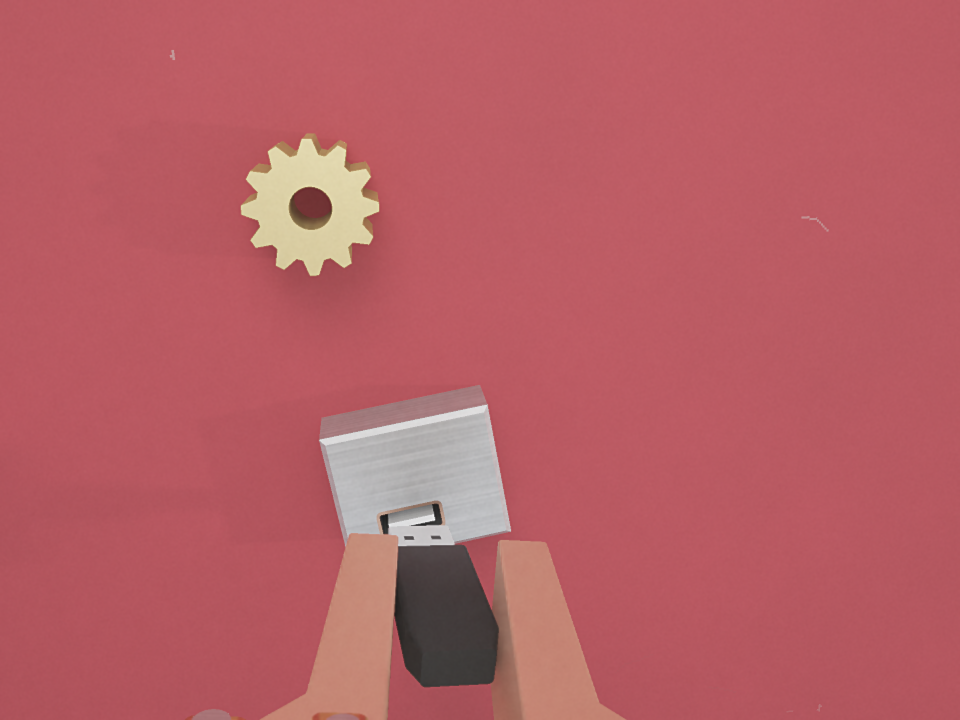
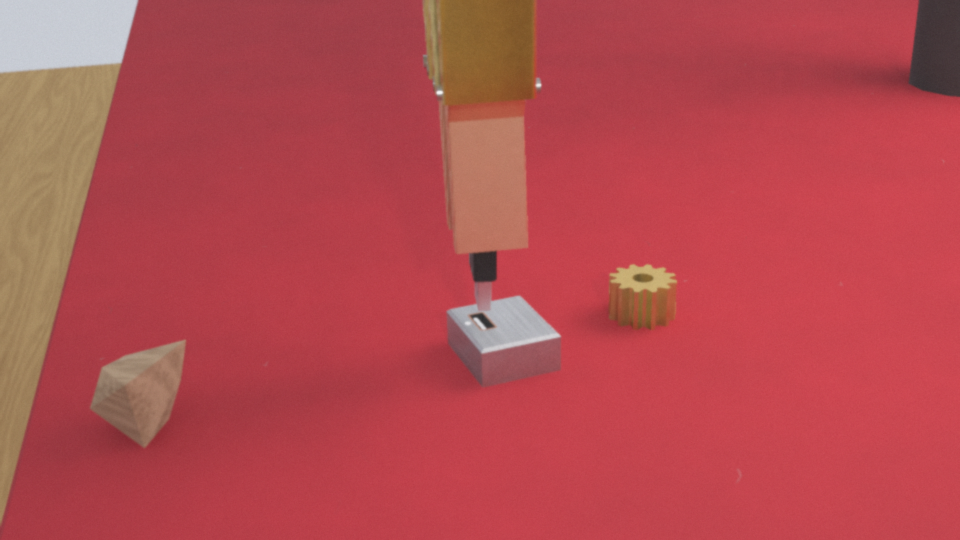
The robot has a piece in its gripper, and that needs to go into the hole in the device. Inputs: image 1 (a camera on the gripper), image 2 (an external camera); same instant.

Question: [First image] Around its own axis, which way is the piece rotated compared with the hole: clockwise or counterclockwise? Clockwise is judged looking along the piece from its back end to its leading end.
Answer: clockwise

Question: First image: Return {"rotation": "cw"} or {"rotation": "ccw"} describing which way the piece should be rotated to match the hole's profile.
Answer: {"rotation": "ccw"}

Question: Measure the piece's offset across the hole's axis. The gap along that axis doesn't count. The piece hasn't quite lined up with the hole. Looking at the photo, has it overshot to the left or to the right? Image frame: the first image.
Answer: It has overshot to the right.

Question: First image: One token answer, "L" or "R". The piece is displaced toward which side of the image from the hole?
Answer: R

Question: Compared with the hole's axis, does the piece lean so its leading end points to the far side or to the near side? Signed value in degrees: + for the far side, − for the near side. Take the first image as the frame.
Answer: 0

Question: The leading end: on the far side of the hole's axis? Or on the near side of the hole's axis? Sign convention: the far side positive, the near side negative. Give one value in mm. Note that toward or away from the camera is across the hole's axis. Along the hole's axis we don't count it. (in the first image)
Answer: -0.1

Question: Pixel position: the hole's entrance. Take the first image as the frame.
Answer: x=411, y=519

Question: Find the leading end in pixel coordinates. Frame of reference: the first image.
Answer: x=417, y=535

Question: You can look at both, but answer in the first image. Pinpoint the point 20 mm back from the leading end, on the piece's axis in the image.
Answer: x=432, y=583

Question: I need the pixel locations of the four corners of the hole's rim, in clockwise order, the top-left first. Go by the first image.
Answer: x=378, y=515, x=438, y=502, x=443, y=524, x=383, y=537

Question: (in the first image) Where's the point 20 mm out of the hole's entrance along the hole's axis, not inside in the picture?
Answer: x=416, y=566

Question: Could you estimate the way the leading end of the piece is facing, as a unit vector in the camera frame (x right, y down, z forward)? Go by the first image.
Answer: [-0.19, -0.27, 0.94]

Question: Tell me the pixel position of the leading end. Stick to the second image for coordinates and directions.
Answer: x=482, y=302

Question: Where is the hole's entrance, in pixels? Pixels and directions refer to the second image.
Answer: x=482, y=321

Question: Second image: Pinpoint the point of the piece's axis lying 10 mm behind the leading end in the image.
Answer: x=482, y=277

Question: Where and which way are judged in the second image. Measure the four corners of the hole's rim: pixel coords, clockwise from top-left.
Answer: x=468, y=315, x=482, y=312, x=495, y=327, x=481, y=330

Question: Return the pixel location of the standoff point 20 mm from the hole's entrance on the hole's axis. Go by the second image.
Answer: x=480, y=269

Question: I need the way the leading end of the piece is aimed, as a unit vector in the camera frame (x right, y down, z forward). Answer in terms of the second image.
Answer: [0.00, 0.88, 0.48]

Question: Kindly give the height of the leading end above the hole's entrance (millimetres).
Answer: 7.7 mm

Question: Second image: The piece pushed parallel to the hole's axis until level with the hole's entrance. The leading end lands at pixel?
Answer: x=483, y=322

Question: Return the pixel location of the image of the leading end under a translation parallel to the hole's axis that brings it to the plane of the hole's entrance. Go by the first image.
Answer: x=415, y=518
